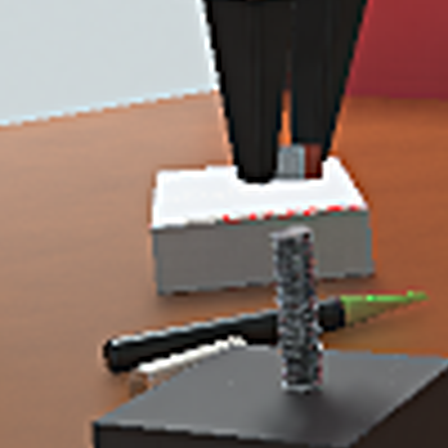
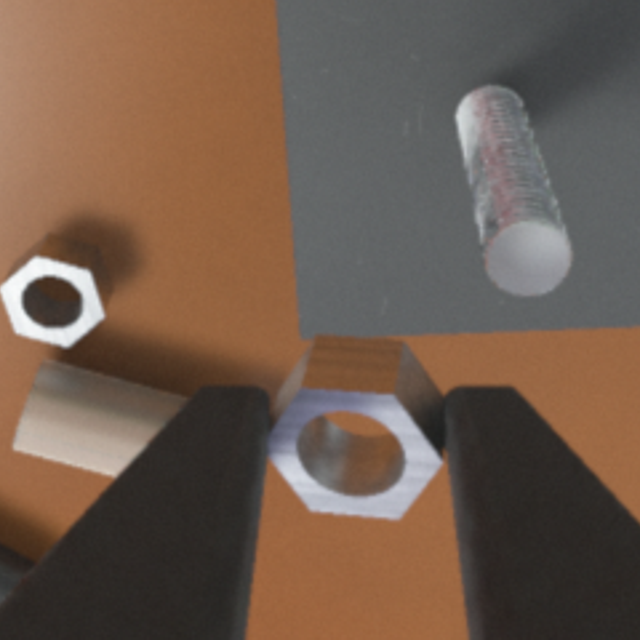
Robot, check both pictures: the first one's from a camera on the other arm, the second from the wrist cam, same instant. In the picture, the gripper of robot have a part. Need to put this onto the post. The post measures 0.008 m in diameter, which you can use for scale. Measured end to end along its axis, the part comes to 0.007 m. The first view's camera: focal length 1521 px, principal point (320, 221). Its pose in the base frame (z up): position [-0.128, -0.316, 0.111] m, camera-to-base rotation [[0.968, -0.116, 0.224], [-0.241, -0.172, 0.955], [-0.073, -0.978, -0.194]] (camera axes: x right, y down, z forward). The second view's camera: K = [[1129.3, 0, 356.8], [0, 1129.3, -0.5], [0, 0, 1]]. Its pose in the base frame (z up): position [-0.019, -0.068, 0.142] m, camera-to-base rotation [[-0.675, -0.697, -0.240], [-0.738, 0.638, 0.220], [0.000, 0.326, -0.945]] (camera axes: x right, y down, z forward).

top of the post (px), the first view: (291, 230)
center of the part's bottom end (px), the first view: (284, 181)
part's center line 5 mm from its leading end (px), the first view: (283, 156)
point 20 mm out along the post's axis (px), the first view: (283, 124)
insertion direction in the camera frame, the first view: [0.07, 0.98, 0.19]
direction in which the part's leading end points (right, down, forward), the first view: [0.05, 1.00, 0.02]
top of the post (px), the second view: (528, 260)
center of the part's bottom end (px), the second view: (364, 395)
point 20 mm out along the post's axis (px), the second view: (568, 412)
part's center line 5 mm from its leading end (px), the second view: (354, 438)
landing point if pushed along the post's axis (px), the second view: (363, 348)
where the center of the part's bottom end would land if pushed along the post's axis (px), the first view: (287, 213)
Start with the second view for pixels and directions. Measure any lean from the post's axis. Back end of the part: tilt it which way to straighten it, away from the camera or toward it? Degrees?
Toward the camera, 3°
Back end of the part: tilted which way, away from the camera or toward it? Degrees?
Away from the camera, 3°
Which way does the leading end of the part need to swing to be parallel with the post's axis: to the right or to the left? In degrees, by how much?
10° left
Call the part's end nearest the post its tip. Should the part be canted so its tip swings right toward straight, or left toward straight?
Left
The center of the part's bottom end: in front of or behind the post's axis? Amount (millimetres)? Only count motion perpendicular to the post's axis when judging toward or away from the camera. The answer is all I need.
7.2 mm behind
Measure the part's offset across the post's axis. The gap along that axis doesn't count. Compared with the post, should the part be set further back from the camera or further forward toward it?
Further forward
